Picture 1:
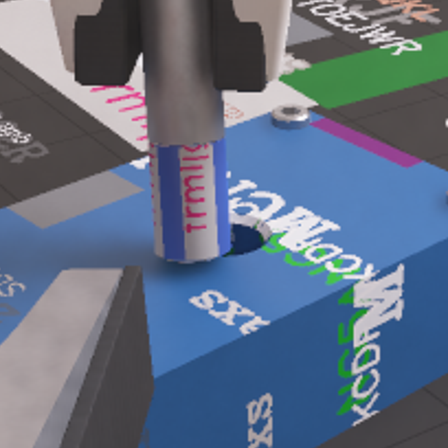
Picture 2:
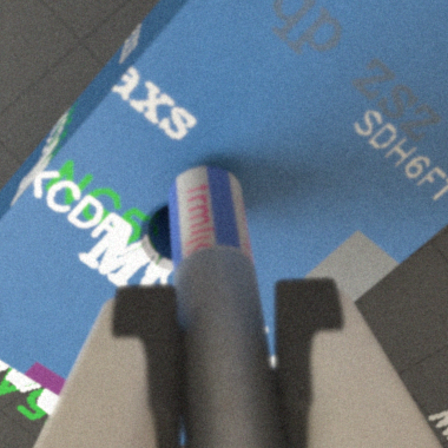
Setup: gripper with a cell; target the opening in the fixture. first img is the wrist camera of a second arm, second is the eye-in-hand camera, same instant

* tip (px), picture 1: x=193, y=252
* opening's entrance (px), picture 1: x=226, y=234
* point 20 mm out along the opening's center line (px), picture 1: x=221, y=106
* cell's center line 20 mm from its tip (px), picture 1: x=185, y=110
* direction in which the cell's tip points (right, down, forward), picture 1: [0.02, 0.97, 0.25]
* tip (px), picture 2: x=204, y=193
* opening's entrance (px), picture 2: x=182, y=236
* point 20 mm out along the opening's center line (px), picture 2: x=181, y=317
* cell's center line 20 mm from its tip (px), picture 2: x=217, y=297
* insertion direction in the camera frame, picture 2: [0.01, -0.47, 0.88]
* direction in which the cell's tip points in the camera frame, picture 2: [-0.05, -0.65, 0.76]
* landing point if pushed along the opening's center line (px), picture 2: x=204, y=189
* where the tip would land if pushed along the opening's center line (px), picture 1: x=193, y=260
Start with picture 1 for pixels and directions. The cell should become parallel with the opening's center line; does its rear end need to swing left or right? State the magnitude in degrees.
right, 1°
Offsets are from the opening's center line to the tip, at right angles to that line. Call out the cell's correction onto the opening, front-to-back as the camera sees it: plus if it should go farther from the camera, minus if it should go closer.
+7.4 mm
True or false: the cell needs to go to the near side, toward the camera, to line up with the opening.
False
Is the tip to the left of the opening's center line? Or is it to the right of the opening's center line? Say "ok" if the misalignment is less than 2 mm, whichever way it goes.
left
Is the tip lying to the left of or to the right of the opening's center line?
left
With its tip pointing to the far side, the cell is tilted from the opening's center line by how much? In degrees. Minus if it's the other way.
-13
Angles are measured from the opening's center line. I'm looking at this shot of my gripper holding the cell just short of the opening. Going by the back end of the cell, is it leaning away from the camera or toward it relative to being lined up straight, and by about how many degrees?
Away from the camera, 13°
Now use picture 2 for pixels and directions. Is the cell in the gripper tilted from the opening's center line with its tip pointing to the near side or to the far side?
near side
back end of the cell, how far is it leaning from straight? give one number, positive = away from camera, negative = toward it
+13°
